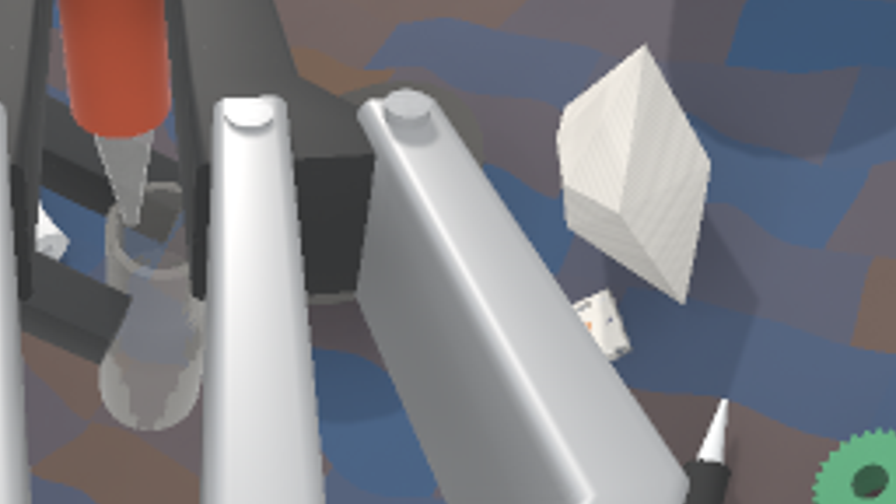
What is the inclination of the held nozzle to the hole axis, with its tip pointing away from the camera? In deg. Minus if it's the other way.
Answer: -15
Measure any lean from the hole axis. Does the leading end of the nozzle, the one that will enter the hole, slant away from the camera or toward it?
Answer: toward
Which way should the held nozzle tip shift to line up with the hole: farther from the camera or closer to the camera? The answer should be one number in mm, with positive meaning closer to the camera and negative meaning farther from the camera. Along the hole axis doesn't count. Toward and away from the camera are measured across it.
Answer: -2.2
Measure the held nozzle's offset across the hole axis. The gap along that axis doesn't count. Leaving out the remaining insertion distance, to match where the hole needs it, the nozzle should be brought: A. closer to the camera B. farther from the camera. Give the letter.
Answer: B
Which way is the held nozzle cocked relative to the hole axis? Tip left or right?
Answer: Right
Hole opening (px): [161, 228]
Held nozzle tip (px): [131, 221]
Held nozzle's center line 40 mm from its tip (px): [115, 47]
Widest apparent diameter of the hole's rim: 92 px
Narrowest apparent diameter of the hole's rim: 80 px
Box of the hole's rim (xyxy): [115, 189, 207, 269]
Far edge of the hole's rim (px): [163, 189]
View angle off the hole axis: 24°
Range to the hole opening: 20.9 cm
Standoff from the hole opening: 7.5 mm
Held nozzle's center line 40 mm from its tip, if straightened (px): [134, 103]
